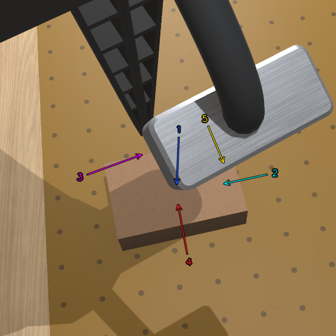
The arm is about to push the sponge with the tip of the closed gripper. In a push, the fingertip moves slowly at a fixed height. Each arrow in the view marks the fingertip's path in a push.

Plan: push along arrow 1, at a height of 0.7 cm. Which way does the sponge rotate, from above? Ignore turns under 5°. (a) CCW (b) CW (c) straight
c
